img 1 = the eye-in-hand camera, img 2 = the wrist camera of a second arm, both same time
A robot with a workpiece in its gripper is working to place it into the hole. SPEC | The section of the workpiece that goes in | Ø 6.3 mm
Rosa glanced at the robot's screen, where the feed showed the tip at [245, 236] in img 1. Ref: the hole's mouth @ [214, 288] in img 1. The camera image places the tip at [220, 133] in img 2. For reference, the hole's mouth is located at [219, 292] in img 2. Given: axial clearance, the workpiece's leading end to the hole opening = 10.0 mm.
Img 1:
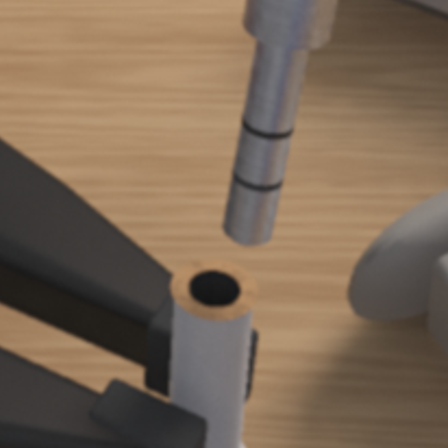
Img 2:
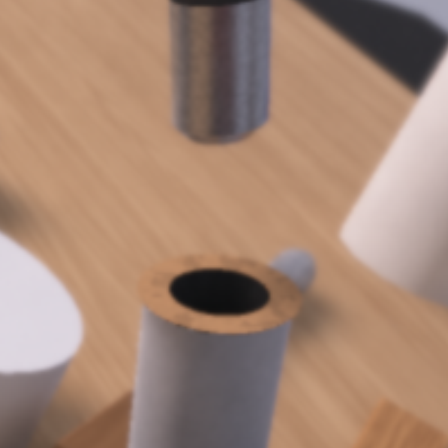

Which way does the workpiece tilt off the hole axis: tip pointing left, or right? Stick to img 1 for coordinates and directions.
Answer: Left
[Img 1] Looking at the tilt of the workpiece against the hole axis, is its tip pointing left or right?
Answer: Left
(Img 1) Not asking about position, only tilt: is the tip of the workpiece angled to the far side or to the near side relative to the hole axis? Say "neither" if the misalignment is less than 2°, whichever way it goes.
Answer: Near side
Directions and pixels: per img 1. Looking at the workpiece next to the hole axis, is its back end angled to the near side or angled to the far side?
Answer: Far side
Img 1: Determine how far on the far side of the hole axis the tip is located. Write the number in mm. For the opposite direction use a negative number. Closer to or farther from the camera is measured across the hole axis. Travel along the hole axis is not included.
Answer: -0.6
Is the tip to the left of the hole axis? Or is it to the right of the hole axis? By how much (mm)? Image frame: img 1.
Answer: 3.5 mm right
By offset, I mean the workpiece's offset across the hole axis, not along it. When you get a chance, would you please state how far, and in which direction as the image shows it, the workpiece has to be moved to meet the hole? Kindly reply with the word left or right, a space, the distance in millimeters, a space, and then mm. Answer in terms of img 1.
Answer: left 3.5 mm
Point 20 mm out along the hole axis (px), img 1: [223, 167]
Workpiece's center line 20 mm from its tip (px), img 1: [271, 100]
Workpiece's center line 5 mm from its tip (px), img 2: [219, 57]
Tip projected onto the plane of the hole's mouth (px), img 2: [202, 268]
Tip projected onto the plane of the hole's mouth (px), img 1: [240, 295]
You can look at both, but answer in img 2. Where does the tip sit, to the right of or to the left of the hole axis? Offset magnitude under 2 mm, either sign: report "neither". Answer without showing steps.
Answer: neither
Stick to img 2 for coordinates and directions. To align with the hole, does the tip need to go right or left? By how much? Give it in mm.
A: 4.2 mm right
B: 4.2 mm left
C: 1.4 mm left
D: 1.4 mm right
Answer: D
